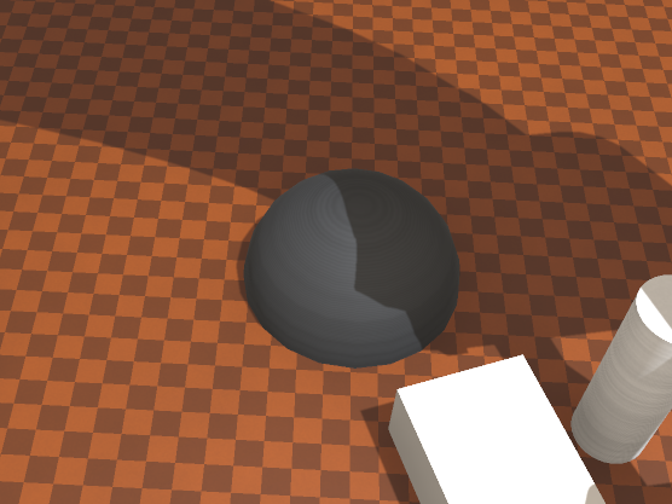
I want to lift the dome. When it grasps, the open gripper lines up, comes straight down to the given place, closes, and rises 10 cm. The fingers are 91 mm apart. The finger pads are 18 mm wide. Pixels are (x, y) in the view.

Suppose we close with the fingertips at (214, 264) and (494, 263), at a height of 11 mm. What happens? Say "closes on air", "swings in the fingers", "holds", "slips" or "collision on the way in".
holds
